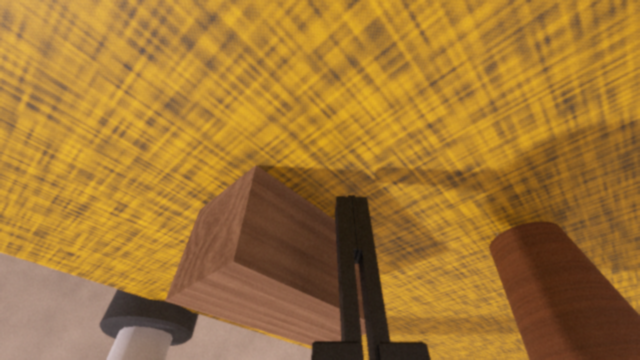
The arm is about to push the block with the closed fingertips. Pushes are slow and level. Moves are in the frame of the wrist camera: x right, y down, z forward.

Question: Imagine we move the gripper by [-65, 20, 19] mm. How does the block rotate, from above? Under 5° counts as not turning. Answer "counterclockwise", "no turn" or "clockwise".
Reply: counterclockwise
